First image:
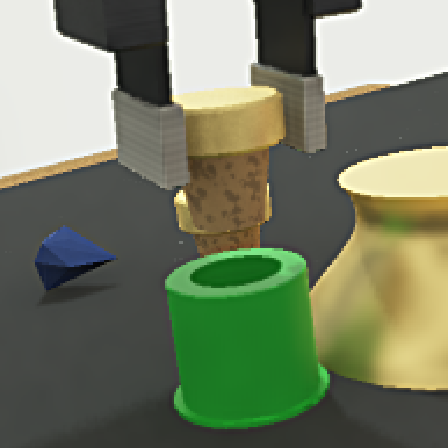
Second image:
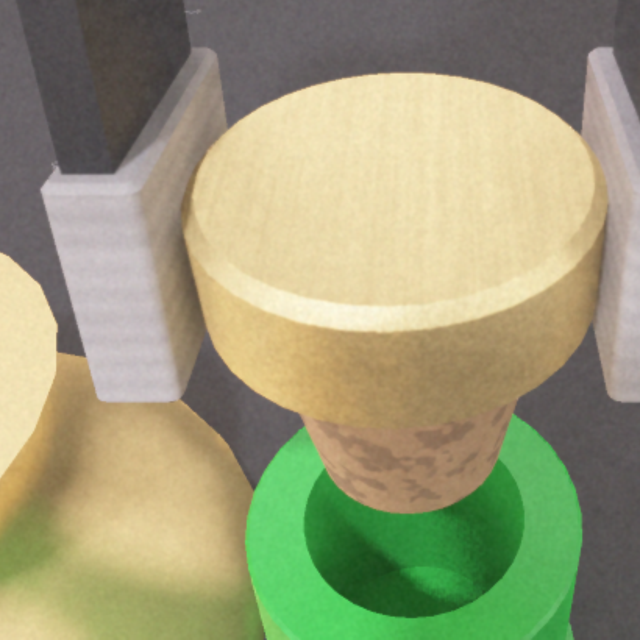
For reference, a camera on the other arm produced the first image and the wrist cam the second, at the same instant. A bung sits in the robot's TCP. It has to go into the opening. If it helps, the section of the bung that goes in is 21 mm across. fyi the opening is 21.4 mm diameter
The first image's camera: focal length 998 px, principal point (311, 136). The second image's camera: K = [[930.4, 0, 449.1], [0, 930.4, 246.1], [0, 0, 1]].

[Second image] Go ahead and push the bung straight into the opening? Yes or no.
Yes. It's lined up and straight, so push it straight in.
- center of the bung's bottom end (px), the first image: (229, 221)
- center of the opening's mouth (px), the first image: (236, 270)
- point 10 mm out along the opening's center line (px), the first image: (230, 229)
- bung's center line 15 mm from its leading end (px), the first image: (222, 157)
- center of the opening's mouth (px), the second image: (414, 513)
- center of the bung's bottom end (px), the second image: (411, 436)
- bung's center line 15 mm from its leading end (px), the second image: (403, 313)
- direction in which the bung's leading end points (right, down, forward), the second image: [0.01, 0.77, 0.64]
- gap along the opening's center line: 1.18 cm
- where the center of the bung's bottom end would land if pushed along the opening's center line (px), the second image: (414, 513)
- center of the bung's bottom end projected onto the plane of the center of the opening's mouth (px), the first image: (236, 270)
